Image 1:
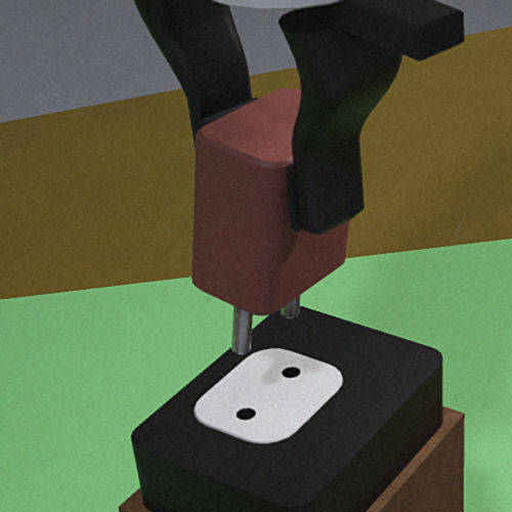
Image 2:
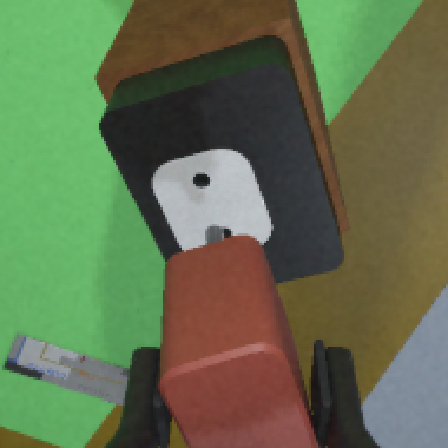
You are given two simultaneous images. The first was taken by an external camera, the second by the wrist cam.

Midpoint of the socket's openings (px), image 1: (269, 392)
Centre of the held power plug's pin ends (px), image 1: (265, 331)
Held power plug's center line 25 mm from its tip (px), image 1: (272, 238)
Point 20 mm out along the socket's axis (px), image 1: (261, 324)
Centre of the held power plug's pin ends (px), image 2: (226, 262)
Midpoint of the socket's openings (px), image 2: (213, 208)
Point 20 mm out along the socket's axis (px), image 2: (209, 254)
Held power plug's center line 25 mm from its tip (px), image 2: (233, 327)
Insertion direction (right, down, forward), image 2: [0.01, -0.56, 0.83]
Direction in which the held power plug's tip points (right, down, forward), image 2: [-0.08, -0.47, 0.88]
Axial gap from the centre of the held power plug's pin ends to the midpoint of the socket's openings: 21 mm
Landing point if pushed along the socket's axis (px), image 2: (228, 213)
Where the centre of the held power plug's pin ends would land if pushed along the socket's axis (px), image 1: (273, 403)
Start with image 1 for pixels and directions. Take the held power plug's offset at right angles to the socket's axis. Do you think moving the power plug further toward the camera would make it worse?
Yes
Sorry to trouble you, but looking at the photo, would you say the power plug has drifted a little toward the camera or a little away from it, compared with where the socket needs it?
toward
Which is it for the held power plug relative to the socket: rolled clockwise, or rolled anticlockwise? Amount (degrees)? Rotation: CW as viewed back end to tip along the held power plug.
1° clockwise
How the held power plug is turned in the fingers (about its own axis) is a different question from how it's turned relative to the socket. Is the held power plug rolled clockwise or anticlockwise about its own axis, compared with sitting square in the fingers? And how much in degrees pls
17° anticlockwise
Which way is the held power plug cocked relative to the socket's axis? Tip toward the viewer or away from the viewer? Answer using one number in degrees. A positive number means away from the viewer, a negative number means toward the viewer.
+1
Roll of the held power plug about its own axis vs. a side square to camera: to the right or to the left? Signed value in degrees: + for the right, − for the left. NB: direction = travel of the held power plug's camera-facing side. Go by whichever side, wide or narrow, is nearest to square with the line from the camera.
-34
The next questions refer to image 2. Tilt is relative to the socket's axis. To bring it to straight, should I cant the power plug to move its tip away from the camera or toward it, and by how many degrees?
Tip toward the camera, 7°
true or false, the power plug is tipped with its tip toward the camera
false
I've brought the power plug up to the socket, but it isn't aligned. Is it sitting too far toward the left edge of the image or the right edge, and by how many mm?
The right edge, 4 mm
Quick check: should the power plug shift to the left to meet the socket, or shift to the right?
It should shift to the left.
